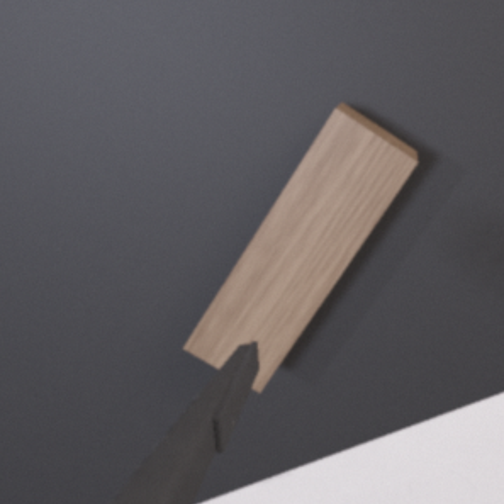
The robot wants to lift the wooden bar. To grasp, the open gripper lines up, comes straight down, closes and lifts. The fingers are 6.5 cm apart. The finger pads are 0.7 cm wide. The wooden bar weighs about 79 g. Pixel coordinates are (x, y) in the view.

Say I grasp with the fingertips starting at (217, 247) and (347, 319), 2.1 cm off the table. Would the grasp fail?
No.
